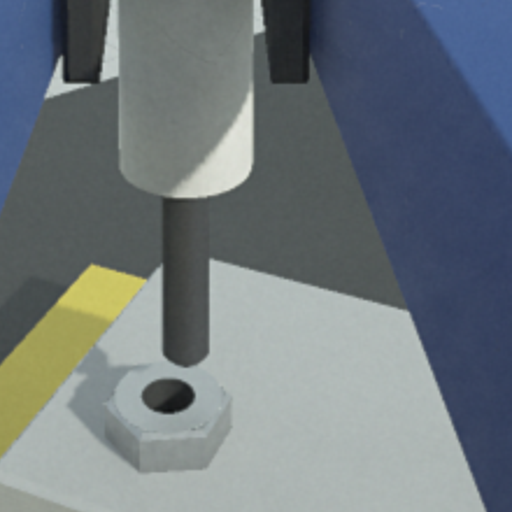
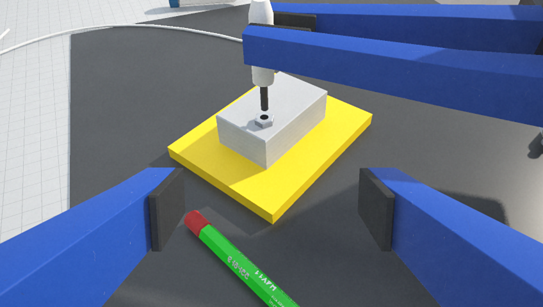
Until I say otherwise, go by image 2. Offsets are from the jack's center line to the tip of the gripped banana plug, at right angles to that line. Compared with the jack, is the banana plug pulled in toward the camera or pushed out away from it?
Pushed out

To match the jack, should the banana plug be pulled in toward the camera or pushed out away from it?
Pulled in

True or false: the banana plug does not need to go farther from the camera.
True
